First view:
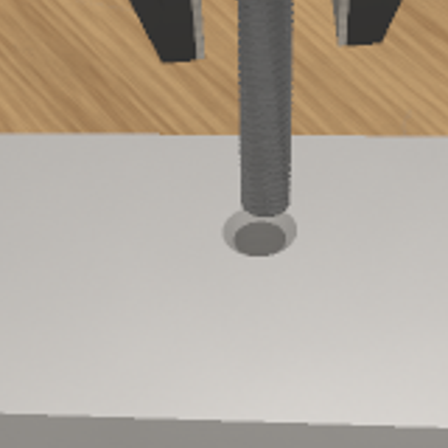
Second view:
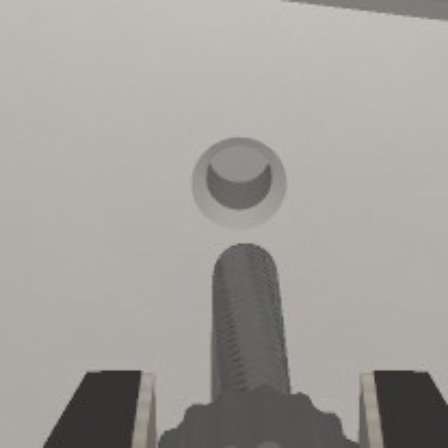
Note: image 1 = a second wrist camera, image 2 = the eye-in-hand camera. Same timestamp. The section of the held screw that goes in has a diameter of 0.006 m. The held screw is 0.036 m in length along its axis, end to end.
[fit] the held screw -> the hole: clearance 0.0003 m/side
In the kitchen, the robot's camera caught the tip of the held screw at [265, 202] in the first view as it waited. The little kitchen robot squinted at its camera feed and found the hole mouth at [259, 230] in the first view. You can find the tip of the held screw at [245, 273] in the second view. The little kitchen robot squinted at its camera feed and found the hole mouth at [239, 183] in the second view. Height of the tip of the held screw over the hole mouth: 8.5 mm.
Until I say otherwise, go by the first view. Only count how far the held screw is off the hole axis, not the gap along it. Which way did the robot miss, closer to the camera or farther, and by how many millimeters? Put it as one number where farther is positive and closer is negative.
-4.7 mm

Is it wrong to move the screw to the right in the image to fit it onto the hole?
Yes

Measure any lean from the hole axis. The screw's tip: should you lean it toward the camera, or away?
away

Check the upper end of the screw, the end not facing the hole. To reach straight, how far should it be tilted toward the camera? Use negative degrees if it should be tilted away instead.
3°

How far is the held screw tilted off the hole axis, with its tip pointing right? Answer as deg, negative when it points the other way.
-1
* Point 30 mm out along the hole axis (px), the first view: [254, 19]
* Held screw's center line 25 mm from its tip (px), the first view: [265, 9]
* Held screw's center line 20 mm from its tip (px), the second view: [251, 403]
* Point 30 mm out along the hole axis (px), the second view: [238, 365]
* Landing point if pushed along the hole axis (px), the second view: [244, 229]
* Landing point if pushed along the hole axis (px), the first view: [266, 256]

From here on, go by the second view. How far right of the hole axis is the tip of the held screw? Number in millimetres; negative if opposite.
0.5

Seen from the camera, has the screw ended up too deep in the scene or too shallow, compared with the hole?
Too deep

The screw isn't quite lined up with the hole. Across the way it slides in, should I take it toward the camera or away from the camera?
toward
